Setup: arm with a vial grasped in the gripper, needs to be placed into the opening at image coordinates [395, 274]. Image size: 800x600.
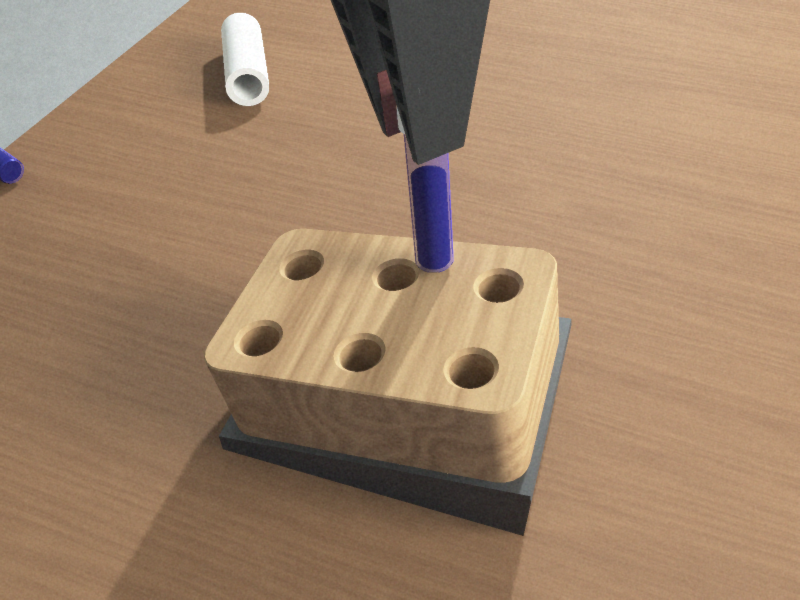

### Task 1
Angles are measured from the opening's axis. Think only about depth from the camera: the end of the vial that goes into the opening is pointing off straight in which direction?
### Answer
Toward the camera
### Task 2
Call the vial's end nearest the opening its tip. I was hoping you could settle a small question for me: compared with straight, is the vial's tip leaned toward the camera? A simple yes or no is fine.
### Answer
Yes
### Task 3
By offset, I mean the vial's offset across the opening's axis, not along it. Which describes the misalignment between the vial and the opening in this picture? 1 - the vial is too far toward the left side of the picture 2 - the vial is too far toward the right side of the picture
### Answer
2
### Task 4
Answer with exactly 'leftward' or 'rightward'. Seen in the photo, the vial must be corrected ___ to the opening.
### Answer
leftward
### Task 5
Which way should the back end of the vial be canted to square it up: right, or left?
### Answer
It should be canted left.
